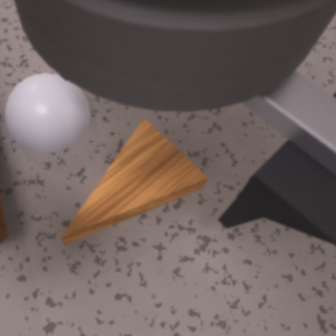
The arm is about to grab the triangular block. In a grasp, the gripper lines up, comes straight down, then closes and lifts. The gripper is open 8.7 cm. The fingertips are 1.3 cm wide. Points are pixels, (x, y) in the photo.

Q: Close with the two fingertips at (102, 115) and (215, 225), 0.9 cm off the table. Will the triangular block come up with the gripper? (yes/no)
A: yes
